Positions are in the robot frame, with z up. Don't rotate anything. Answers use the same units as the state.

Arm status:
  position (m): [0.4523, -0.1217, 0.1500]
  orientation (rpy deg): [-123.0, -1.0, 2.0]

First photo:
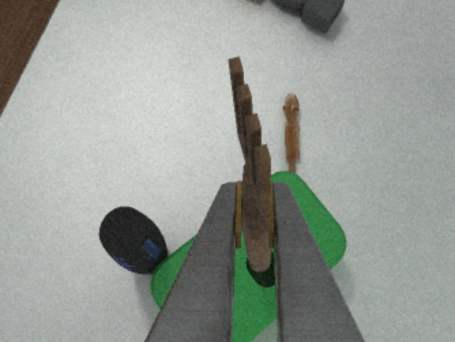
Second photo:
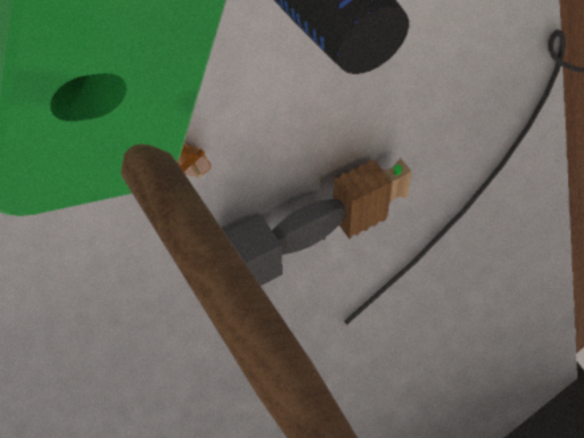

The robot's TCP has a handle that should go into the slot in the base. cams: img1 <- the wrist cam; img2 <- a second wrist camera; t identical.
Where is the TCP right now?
[0.4523, -0.1217, 0.1500]
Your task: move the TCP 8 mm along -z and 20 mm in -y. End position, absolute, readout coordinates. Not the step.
[0.4523, -0.1417, 0.1420]
